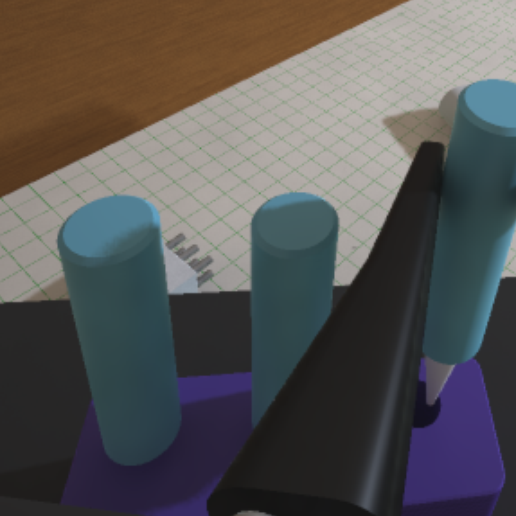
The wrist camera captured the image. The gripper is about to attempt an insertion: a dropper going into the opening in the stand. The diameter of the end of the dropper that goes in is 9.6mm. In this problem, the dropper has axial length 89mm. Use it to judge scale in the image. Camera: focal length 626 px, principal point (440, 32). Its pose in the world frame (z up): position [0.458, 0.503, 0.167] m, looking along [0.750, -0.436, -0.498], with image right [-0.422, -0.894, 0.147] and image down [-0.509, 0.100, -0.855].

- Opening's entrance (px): (417, 403)
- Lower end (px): (430, 401)
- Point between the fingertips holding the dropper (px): (486, 160)
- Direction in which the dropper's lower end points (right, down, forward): [-0.15, 0.85, 0.50]
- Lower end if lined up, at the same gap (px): (417, 403)
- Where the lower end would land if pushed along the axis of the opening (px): (430, 401)
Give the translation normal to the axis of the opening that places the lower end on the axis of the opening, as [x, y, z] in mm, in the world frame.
[0.7, 2.9, 0.0]
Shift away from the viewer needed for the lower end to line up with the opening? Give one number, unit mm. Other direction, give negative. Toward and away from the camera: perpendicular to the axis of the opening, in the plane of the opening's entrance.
-1.2
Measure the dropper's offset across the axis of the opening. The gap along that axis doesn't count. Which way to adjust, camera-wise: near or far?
Near.
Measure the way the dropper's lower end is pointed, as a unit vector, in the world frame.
[0.00, 0.00, -1.00]
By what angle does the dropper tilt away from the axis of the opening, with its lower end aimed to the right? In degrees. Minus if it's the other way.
0
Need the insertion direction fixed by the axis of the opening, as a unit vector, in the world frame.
[0.00, 0.00, -1.00]
